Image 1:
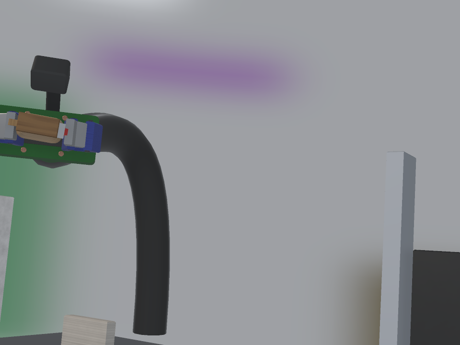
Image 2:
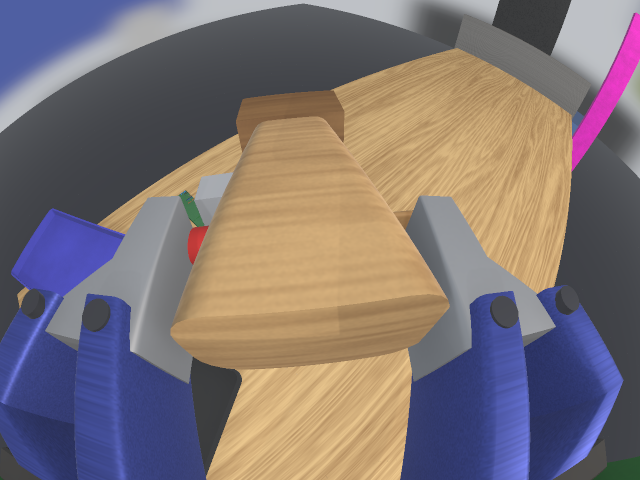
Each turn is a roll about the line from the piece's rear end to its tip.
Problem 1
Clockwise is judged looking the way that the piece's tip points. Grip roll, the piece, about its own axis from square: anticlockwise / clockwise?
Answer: Anticlockwise
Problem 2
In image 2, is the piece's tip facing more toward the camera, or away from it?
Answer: Away
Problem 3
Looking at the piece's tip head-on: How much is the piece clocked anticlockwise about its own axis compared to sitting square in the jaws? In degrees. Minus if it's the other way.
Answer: -4
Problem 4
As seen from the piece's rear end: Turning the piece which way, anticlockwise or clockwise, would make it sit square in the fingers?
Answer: Clockwise
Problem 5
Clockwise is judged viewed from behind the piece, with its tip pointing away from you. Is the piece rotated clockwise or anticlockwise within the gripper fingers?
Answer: Anticlockwise
